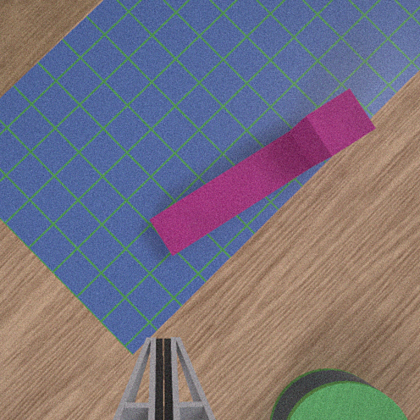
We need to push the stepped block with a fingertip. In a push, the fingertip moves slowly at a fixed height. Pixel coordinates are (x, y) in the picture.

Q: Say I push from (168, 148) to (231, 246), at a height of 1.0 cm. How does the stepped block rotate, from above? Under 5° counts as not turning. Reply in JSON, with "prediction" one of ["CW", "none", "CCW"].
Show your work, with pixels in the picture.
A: In the picture, it goes mostly down.
The center of mass is at (275, 164).
The push's line passes left of the center of mass.
Pushing down, left of the center of mass, turns it counterclockwise.
Answer: {"prediction": "CCW"}
